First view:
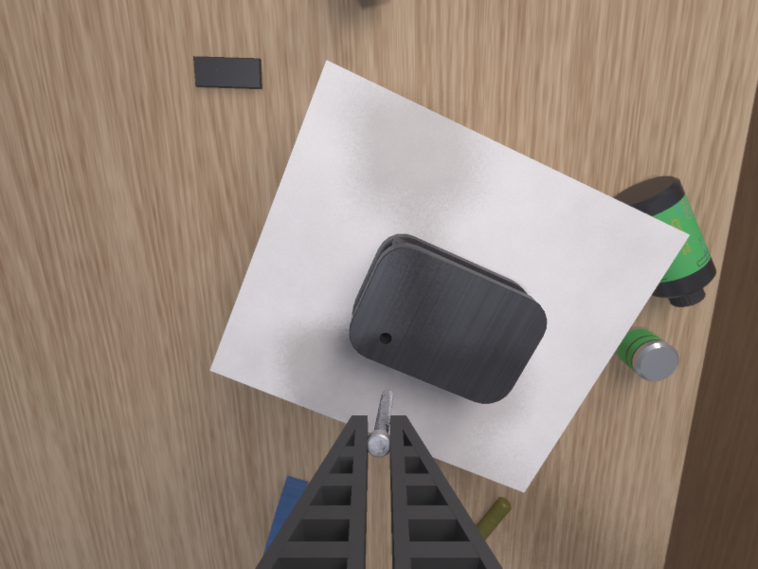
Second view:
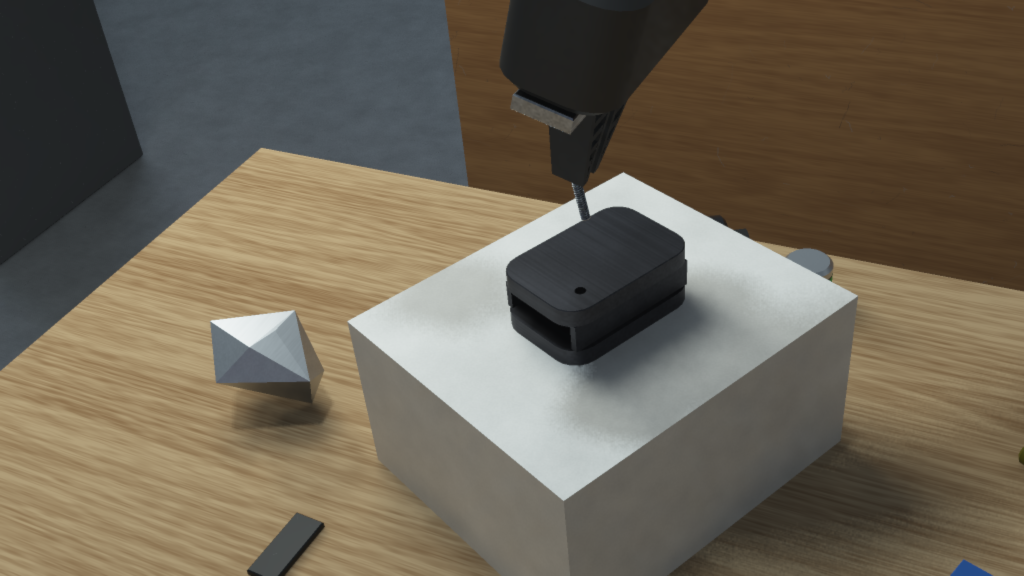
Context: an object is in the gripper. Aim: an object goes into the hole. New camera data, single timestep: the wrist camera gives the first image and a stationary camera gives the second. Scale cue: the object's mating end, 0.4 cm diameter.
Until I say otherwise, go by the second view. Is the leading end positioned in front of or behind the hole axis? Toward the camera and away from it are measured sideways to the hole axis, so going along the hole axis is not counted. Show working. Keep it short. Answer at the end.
The second view: leading end at (585, 217), hole at (580, 290)
The first view: leading end at (387, 395), hole at (385, 338)
Let g be the gap along the axis, d the offset away from the second view's camera, and s the offset to the right in the second view
s ≈ 3.9 mm
In the second view it looks 27.9 mm out along the axis: 0.79 g + 0.61 d = 27.9
In the first view it looks 0.1 mm across the axis (right is positive): 0.91 d + 0.41 s = 0.1
Solving: g = 36.6 mm, d = -1.6 mm
Final answer: in front
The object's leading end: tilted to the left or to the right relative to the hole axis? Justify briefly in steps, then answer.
Leading end at (585, 217)
10 mm back along its center line: (580, 196)
If it were straight, that would be at (584, 196)
The difference has a component of 4.2 px to the left
At about 2.63 px/mm, that's 4.2 / 2.63 = 1.6 mm
Its tail end leans asin(1.6 / 10) = 9° that way, so its leading end points to the right
Final answer: right
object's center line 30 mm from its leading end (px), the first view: (379, 441)
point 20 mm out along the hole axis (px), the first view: (386, 360)
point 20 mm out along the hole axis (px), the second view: (577, 250)
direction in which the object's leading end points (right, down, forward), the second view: [0.24, 0.76, 0.60]
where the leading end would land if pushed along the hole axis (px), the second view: (589, 292)
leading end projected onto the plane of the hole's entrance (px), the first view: (386, 348)
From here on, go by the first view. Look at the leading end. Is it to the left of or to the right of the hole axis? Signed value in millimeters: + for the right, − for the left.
0.1
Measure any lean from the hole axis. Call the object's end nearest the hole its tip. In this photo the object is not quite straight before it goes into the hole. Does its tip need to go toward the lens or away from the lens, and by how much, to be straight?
Toward the lens, 8°
